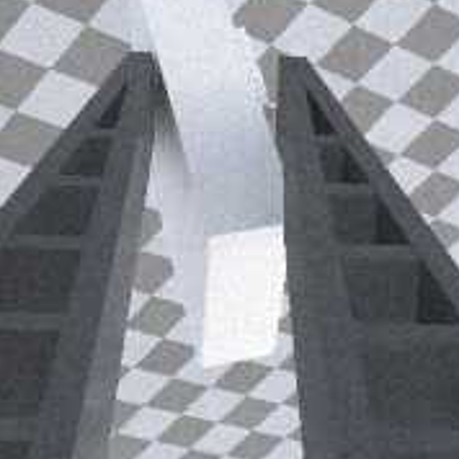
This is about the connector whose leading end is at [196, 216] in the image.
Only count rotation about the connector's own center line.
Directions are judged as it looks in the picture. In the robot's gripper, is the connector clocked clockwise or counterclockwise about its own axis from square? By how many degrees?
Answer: counterclockwise, 15°

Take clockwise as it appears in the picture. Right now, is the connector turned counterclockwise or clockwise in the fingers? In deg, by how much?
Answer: counterclockwise, 15°

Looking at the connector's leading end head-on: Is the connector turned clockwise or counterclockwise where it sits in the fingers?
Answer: clockwise

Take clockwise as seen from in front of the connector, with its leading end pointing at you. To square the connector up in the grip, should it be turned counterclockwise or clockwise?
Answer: counterclockwise
